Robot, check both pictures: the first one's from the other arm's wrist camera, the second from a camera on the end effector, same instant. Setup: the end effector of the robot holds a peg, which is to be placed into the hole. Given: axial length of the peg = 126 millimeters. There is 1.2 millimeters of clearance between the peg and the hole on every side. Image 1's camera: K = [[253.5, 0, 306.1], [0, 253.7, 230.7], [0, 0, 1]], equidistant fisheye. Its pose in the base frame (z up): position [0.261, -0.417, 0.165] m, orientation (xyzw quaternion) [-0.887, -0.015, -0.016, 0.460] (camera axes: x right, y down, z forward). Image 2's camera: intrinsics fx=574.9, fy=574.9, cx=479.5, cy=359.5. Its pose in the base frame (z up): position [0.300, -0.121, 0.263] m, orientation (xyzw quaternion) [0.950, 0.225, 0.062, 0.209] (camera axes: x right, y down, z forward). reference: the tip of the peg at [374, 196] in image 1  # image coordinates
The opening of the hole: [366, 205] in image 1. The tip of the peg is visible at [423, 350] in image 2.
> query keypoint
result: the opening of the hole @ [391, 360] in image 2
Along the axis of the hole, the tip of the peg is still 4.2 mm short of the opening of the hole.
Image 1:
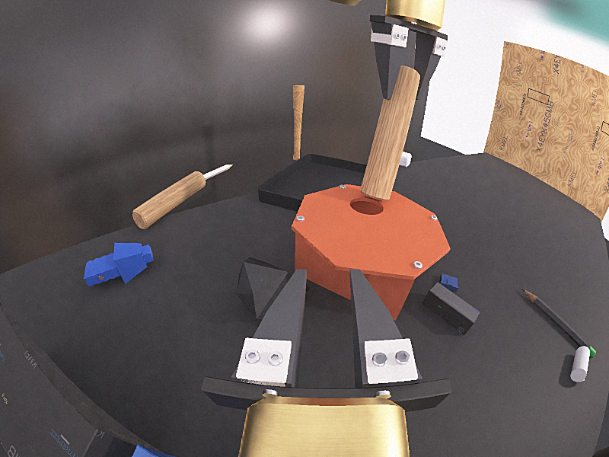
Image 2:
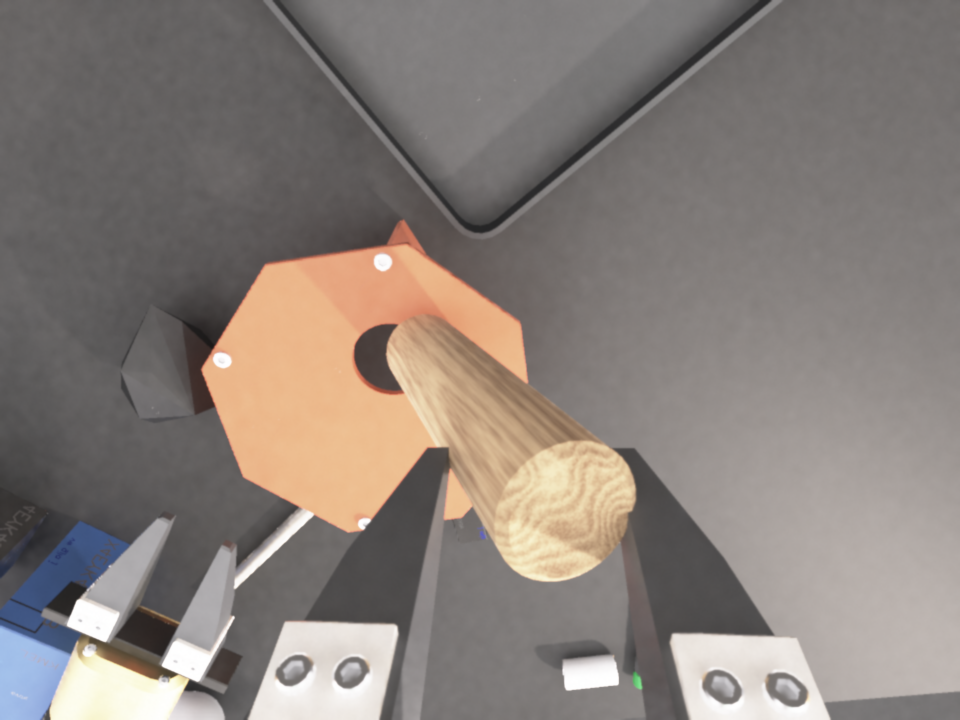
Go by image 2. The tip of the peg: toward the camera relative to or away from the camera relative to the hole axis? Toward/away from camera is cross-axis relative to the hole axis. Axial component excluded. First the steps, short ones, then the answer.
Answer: Image 2: tip at [423, 350], hole at [391, 360]
Image 1: tip at [374, 196], hole at [366, 205]
Let g be the gap along the axis, d the offset away from image 2's camera, and s the offset to the right in image 2
s ≈ 11.1 mm
In image 2 it looks -6.9 mm out along the axis: 0.44 g + 0.9 d - 0.05 s = -6.9
In image 1 it looks 9.9 mm out along the axis: 0.88 g - 0.41 d + 0.22 s = 9.9
Solving: g = 4.2 mm, d = -9.1 mm
Answer: toward
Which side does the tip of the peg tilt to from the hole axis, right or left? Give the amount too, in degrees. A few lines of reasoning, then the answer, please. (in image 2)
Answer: Tip at [423, 350]
50 mm back along its center line: [458, 390]
If it were straight, that would be at [412, 417]
The difference has a component of 39.0 px right
At about 3.29 px/mm, that's 39.0 / 3.29 = 11.9 mm
Its back end leans asin(11.9 / 50) = 14° that way, so its tip points left
Answer: 14 degrees left
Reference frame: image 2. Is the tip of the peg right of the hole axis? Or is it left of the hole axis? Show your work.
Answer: Tip at [423, 350], hole at [391, 360]
Gap along the axis ≈ 4.2 mm
Pushed straight in, it lands at [424, 345]
Its miss has a component of 28.7 px right
Scale that way ≈ 2.57 px/mm
Offset = 28.7 / 2.57 = 11.2 mm
Answer: right
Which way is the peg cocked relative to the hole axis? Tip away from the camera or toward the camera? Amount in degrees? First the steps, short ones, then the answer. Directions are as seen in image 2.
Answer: Tip at [423, 350]
50 mm back along its center line: [458, 390]
If it were straight, that would be at [412, 417]
The difference has a component of 31.5 px toward the camera
At about 2.88 px/mm, that's 31.5 / 2.88 = 10.9 mm
Its back end leans asin(10.9 / 50) = 13° that way, so its tip points away from the camera
Answer: 13 degrees away
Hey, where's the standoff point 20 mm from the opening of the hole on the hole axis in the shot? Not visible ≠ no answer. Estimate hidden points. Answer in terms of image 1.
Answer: [370, 185]
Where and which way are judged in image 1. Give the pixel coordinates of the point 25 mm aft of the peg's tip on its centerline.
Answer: [381, 171]
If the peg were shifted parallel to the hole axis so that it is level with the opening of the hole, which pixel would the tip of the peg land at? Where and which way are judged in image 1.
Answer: [373, 200]
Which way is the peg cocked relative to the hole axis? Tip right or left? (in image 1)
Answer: left
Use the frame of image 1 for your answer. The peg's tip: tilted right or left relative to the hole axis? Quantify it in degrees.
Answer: 6 degrees left
